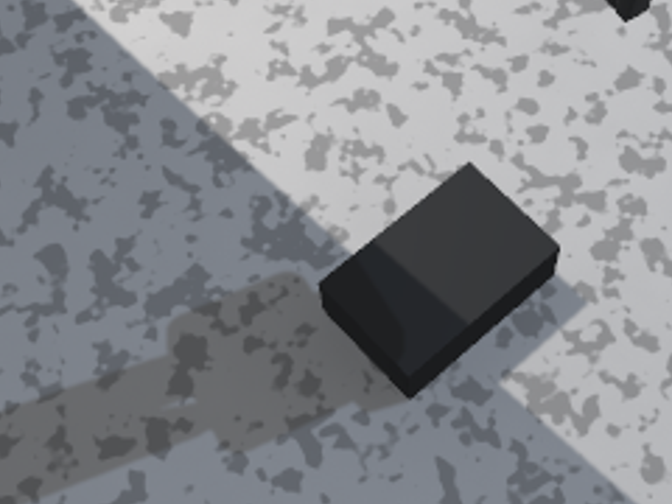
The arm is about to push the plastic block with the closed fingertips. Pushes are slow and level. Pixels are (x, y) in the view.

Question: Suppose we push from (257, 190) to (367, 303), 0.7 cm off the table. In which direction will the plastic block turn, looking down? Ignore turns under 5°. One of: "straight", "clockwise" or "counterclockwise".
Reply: counterclockwise
